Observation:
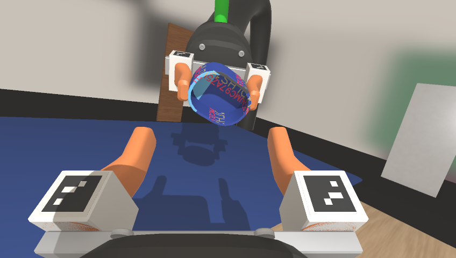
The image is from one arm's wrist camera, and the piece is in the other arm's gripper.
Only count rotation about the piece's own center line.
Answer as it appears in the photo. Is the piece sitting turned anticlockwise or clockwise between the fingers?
Clockwise
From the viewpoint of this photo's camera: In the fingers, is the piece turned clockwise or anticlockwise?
Clockwise
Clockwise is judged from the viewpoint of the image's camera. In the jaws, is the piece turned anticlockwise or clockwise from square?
Clockwise
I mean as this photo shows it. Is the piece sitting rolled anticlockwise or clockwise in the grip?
Clockwise
